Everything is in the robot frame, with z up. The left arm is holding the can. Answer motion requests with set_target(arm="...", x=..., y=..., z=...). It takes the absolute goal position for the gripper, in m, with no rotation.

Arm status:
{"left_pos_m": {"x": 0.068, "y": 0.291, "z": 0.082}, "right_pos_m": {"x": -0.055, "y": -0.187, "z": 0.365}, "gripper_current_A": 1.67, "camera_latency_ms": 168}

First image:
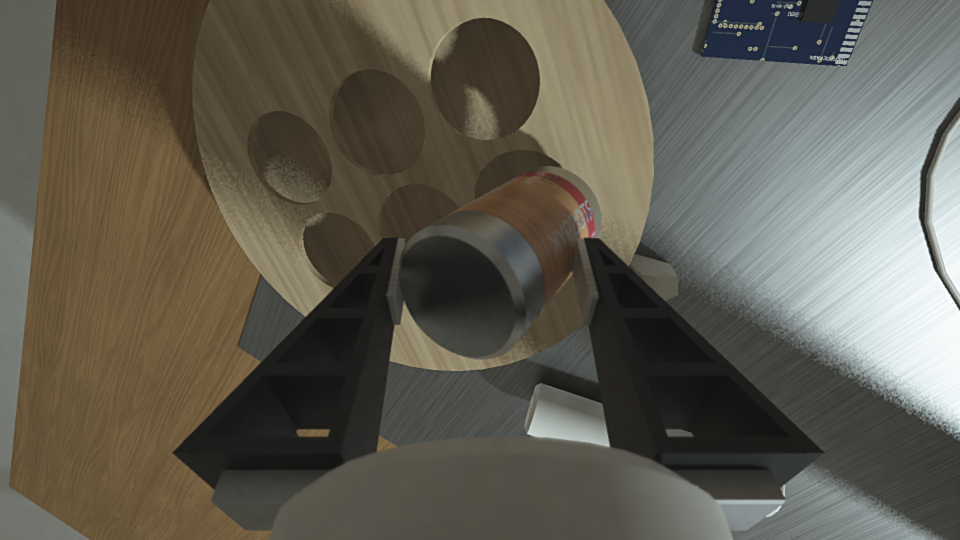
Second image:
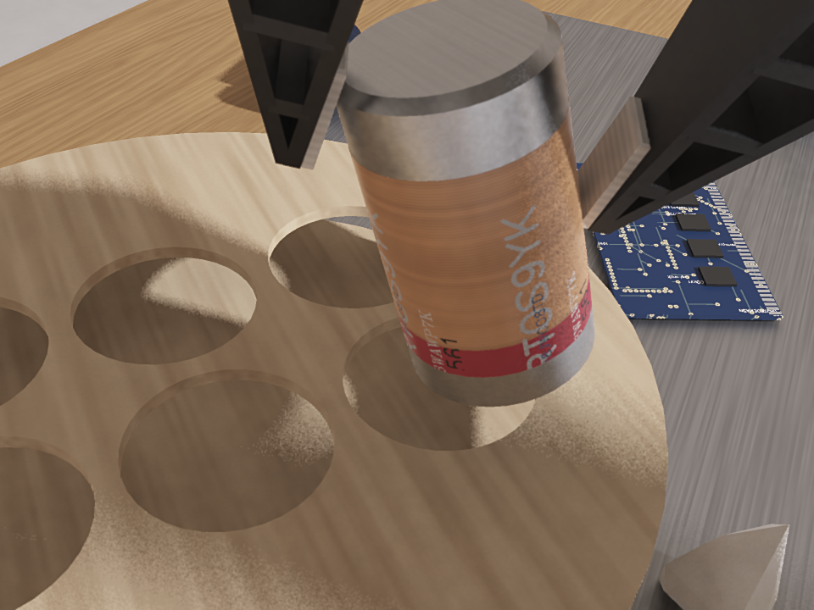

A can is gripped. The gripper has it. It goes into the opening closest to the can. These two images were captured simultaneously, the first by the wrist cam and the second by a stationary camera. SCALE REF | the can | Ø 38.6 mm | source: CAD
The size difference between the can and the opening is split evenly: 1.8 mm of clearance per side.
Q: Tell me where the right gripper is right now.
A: {"x": -0.055, "y": -0.187, "z": 0.365}
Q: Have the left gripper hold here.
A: set_target(arm="left", x=0.068, y=0.291, z=0.082)
